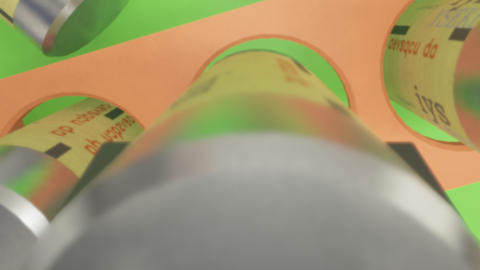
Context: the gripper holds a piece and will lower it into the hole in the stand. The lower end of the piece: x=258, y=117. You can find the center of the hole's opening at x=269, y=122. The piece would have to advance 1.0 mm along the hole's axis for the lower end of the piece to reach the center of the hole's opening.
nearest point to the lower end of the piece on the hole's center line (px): x=269, y=122
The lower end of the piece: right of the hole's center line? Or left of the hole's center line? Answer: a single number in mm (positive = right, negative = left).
-4
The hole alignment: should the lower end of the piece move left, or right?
right
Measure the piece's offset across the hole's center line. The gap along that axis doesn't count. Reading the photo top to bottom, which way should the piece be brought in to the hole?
Toward the bottom
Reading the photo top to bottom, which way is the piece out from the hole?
Toward the top
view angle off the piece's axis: 14 deg
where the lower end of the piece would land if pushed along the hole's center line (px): x=258, y=116
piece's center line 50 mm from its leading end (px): x=258, y=184
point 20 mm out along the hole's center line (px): x=271, y=141
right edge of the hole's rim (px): x=352, y=122
